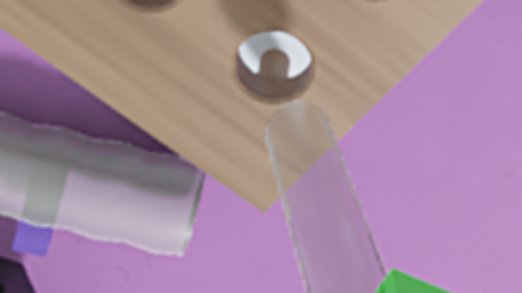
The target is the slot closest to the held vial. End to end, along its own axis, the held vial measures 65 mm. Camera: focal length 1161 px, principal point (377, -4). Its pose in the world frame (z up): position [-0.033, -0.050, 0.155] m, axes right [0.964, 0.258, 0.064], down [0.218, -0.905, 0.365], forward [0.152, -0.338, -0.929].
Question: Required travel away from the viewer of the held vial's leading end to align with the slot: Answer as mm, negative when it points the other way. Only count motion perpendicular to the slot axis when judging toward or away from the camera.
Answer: -1.8
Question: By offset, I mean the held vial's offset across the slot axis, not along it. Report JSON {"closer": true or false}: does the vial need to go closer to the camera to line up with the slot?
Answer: {"closer": true}
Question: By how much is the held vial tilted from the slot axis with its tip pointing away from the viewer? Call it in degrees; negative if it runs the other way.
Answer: 7
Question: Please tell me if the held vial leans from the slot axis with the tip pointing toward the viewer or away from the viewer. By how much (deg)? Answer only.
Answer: away, 7 deg
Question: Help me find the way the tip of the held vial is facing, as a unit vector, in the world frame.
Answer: [-0.14, -0.04, -0.99]
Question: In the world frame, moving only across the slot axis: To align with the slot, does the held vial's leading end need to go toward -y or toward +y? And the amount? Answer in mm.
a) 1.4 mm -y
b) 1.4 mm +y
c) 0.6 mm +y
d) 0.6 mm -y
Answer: b
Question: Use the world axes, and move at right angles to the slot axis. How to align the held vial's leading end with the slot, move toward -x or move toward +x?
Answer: -x
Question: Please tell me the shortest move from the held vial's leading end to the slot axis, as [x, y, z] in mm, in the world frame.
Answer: [-4.2, 1.4, -0.1]
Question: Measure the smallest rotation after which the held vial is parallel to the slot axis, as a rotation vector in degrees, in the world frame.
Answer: [8, -11, -1]
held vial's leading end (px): (296, 128)
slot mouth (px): (272, 67)
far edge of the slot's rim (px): (268, 100)
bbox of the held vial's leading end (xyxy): [266, 101, 325, 155]
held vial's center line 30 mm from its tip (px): (341, 267)
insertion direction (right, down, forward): [0.00, -0.43, 0.90]
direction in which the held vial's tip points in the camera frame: [-0.21, -0.35, 0.91]
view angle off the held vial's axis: 29 deg
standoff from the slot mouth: 10.7 mm
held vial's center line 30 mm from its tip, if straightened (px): (276, 291)
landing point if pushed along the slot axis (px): (301, 84)
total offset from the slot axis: 4.4 mm
